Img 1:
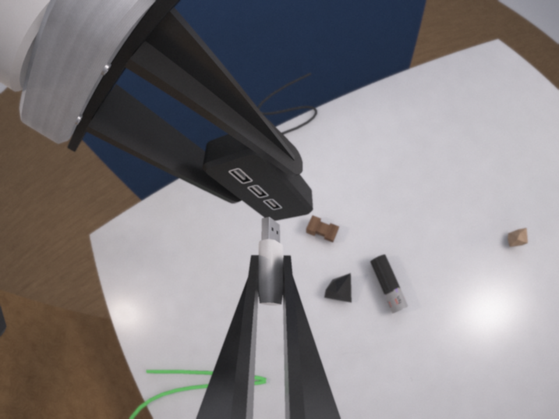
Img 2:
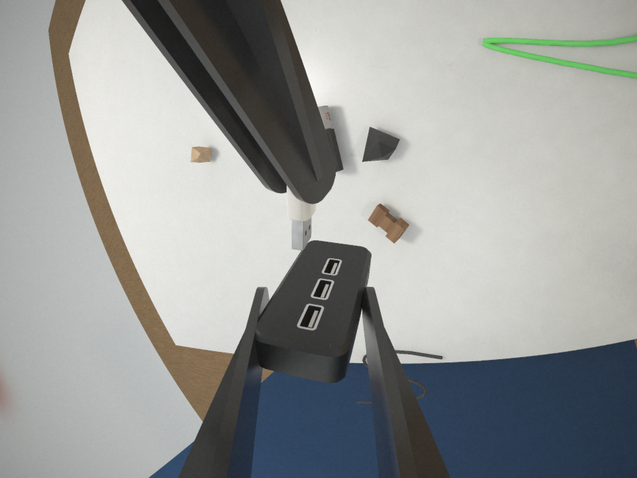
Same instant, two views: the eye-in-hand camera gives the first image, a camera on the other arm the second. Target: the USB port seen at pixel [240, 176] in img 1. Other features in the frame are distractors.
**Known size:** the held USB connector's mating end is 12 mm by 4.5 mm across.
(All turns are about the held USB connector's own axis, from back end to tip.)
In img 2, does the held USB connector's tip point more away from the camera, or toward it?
away
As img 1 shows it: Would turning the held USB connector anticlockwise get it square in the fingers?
no
